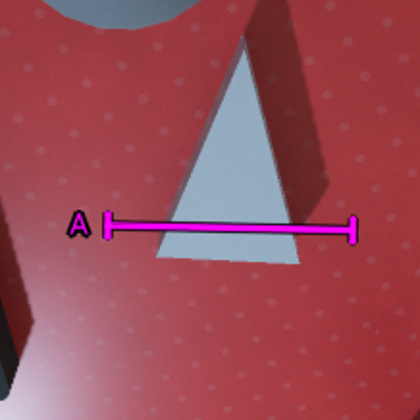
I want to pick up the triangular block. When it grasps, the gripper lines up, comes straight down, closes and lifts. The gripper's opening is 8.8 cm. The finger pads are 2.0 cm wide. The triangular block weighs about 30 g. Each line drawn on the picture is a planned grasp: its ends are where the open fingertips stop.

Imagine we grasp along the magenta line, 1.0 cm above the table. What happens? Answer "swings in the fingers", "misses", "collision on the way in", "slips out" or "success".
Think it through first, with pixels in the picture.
Open fingertips: (107, 225) and (352, 230)
Way in: clear.
The fingers overlap it by 0.6 cm from their tips.
Width at the pads: 5.0 cm
Once gripped, the pads press on it about 10° from head-on.
Weight: about 30 g
Center of mass: (232, 184), 1.8 cm horizontally from the middle of where it's gripped
The pads can hold that.
Answer: success
